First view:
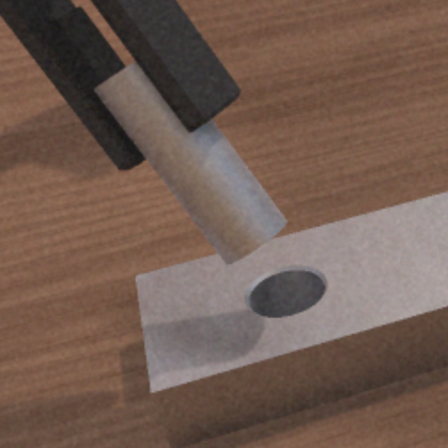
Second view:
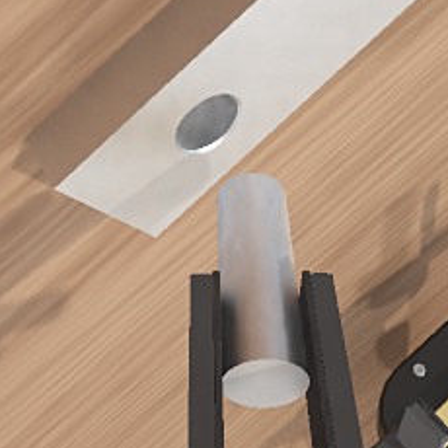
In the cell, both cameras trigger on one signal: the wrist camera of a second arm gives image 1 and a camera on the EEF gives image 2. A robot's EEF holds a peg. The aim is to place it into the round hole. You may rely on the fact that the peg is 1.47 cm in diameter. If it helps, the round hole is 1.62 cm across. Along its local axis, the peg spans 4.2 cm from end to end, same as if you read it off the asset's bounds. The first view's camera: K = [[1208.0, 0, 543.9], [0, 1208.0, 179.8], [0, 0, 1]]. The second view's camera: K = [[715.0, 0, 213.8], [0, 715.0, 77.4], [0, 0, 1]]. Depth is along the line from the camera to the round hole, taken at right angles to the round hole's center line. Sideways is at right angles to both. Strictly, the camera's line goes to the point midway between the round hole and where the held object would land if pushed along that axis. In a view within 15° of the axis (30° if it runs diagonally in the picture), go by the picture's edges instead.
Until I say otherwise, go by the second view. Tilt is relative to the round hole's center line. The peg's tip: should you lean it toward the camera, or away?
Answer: toward
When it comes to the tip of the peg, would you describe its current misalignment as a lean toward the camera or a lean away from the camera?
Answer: Away
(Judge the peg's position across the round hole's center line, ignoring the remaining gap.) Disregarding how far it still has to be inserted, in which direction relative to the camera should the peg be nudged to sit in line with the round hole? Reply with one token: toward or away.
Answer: toward
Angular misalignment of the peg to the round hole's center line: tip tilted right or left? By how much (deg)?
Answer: 24° right
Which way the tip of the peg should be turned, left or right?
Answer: It should be turned to the left.
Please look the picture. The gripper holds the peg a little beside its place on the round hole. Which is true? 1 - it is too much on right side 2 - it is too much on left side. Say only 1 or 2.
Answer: 2
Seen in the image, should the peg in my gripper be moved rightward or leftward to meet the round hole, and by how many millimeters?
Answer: Rightward, 3 mm
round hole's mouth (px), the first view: [286, 290]
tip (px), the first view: [256, 242]
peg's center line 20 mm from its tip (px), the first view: [196, 161]
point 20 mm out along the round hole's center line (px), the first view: [266, 214]
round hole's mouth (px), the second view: [209, 125]
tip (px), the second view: [251, 197]
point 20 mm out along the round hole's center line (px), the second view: [259, 187]
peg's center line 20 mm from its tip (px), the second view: [256, 274]
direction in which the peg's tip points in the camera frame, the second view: [-0.01, -0.60, 0.80]
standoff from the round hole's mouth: 18 mm
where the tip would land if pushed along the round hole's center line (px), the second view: [208, 143]
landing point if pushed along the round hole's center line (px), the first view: [274, 309]
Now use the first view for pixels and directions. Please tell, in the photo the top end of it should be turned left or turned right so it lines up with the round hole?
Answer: right
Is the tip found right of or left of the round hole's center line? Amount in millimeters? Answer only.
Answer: 3 mm left
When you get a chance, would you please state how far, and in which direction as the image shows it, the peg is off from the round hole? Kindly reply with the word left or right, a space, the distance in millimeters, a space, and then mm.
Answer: left 3 mm
